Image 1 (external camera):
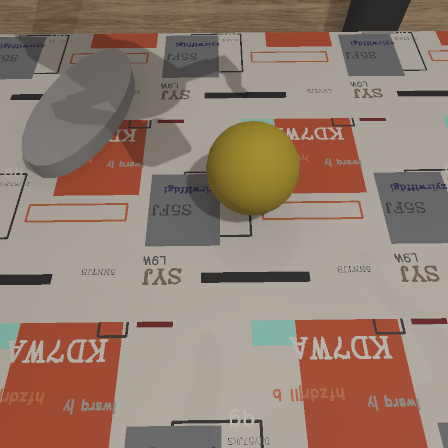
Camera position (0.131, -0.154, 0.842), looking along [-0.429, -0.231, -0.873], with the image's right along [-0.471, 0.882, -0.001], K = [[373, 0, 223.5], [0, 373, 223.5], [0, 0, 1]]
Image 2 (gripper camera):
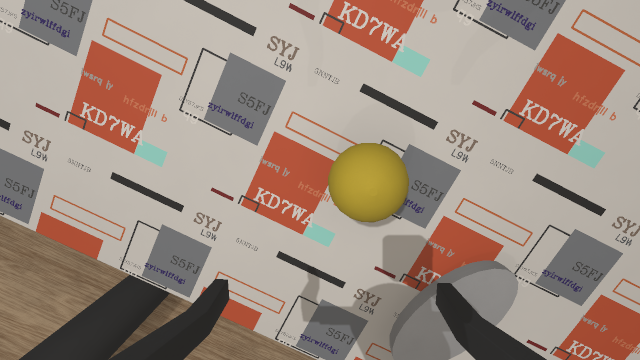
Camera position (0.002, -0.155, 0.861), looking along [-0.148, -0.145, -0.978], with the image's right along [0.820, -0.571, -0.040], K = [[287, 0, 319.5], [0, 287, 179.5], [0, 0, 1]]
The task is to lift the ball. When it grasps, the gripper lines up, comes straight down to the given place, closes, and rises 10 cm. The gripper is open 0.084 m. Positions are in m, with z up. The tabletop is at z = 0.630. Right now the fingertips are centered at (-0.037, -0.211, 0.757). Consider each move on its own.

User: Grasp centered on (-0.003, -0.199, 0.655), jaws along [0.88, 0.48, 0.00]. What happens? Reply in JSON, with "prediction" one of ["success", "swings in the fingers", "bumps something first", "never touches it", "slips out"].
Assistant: {"prediction": "success"}

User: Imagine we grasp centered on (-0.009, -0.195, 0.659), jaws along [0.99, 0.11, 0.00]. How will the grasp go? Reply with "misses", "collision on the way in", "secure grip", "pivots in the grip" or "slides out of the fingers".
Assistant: secure grip
